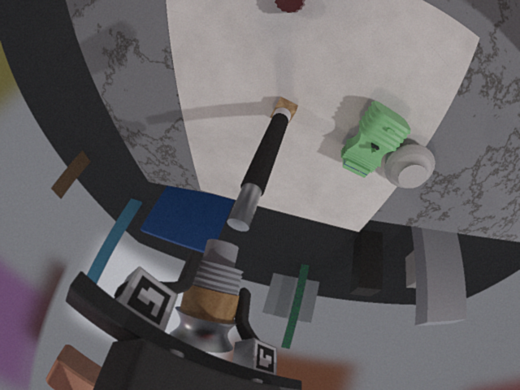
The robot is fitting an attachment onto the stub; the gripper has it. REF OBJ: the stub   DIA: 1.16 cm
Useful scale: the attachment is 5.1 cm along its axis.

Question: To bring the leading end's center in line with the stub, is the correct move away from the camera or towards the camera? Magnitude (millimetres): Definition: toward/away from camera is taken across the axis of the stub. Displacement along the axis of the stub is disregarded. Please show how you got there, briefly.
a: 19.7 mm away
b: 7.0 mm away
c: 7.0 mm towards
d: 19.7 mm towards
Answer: Leading end at (222, 244), stub at (237, 225)
Gap along the axis ≈ 9.9 mm
Pushed straight on, it lands at (229, 227)
Its miss has a component of 5.7 px away from the camera
Scale that way ≈ 0.82 px/mm
Offset = 5.7 / 0.82 = 7.0 mm
Answer: c
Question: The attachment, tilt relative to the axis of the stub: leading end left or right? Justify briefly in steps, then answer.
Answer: Leading end at (222, 244)
50 mm back along its center line: (201, 338)
If it were straight, that would be at (186, 336)
The difference has a component of 15.1 px right
At about 2.16 px/mm, that's 15.1 / 2.16 = 7.0 mm
Its rear end leans asin(7.0 / 50) = 8° that way, so its leading end points left
Answer: left
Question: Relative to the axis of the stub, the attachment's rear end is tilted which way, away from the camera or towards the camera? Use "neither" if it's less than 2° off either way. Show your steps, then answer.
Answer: If it were straight, the attachment would be seen about 71° from end-on
It's seen about 79° from end-on
Its rear end leans 79 - 71 = 8° away from the camera, so its leading end points towards the camera
Answer: away
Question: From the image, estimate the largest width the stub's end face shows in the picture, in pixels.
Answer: 23 px
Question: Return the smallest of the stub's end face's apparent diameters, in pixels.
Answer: 10 px
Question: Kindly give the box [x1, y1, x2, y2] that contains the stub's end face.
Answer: [227, 218, 248, 231]
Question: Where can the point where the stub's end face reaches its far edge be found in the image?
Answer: (236, 229)
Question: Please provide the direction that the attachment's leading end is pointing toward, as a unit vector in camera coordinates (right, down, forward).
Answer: [0.18, -0.87, 0.45]
